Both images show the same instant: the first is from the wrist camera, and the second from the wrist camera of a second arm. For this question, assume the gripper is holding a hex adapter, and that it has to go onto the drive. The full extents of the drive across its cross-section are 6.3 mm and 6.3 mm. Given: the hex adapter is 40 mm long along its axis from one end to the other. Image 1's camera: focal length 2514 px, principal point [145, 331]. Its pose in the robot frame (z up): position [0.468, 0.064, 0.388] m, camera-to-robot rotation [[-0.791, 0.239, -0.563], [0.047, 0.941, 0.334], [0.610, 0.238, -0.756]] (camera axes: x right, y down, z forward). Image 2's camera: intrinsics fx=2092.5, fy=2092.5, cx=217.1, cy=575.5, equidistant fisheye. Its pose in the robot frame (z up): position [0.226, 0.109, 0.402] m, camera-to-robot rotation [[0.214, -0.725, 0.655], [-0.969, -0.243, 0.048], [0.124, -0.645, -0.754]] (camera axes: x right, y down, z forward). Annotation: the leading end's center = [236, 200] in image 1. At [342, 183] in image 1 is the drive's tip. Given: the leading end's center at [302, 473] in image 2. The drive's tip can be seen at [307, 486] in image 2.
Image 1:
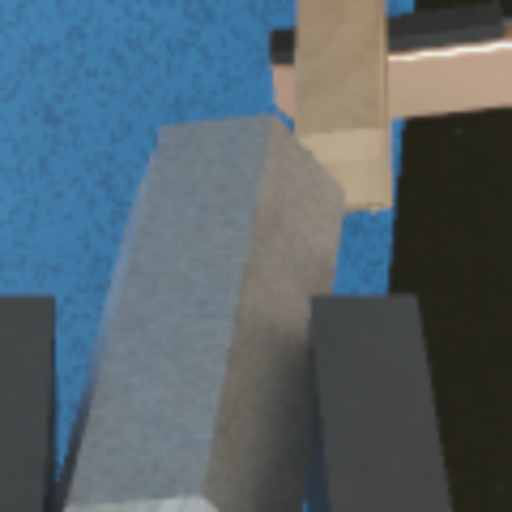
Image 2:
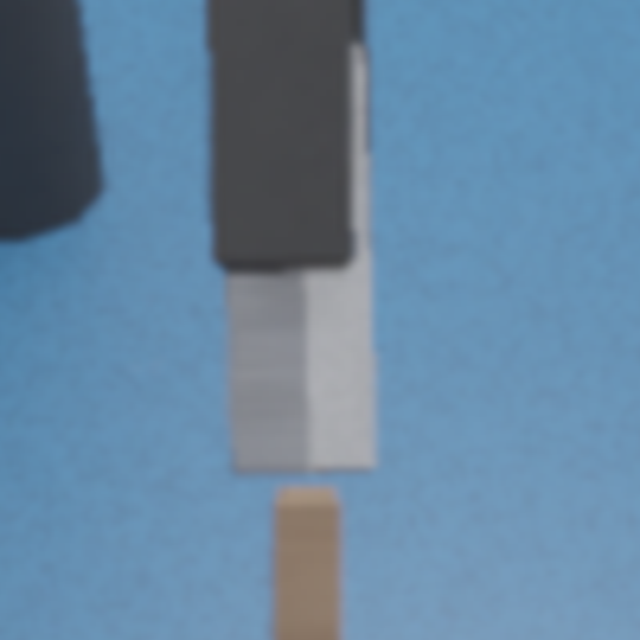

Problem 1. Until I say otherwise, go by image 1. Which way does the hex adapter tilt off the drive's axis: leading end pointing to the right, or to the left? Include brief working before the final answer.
Leading end at [236, 200]
30 mm back along its center line: [181, 476]
If it were straight, that would be at [219, 462]
The difference has a component of 37.9 px to the left
At about 17.07 px/mm, that's 37.9 / 17.07 = 2.2 mm
Its rear end leans asin(2.2 / 30) = 4° that way, so its leading end points to the right
Answer: Right
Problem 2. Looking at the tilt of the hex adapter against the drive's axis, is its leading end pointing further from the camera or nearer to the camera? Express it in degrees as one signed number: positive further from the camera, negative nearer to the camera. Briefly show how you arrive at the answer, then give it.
If it were straight, the hex adapter would be seen about 30° from end-on
It's seen about 33° from end-on
Its rear end leans 33 - 30 = 3° further from the camera, so its leading end points nearer to the camera
Answer: -3
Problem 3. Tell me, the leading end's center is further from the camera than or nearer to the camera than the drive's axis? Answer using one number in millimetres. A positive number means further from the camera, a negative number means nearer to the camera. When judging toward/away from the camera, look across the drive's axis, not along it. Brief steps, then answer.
Image 1: leading end at [236, 200], drive at [342, 183]
Image 2: leading end at [302, 473], drive at [307, 486]
Let g be the gap along the axis, d the offset away from image 1's camera, and s the offset to the right in image 1
s ≈ -7.2 mm
In image 1 it looks 1.1 mm out along the axis: 0.5 g + 0.87 d + 0.04 s = 1.1
In image 2 it looks 1.2 mm out along the axis: 1.0 g + 0.01 d - 0.06 s = 1.2
Solving: g = 0.8 mm, d = 1.2 mm
Answer: 1.2
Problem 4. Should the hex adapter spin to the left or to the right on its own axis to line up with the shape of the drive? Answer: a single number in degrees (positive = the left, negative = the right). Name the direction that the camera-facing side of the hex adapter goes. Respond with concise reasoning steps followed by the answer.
Across its leading end, its midline runs from [146, 168] to [326, 232]
Matched to the drive, that would run from [142, 205] to [332, 195]
So it's rolled about 26° to the right
Answer: 26
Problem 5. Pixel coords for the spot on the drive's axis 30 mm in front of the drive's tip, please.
[343, 443]
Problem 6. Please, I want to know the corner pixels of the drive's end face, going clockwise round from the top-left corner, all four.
[301, 153], [377, 146], [384, 212], [309, 219]
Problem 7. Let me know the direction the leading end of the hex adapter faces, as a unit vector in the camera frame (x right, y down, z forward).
[0.14, -0.58, 0.81]
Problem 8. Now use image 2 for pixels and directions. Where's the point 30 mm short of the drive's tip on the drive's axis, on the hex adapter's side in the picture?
[307, 158]
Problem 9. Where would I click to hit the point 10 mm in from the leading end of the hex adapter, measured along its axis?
[299, 368]
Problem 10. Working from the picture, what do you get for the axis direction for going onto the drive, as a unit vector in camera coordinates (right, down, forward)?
[0.00, 0.99, 0.11]
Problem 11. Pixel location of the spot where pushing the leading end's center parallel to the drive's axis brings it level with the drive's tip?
[302, 481]
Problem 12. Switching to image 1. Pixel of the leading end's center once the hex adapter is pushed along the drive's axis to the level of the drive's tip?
[237, 194]
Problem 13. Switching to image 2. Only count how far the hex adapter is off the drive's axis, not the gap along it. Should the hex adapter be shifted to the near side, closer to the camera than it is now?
Yes
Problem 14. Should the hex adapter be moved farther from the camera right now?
No
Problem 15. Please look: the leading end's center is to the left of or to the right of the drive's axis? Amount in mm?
0.5 mm left
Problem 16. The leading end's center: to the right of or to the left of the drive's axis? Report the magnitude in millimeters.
0.5 mm left
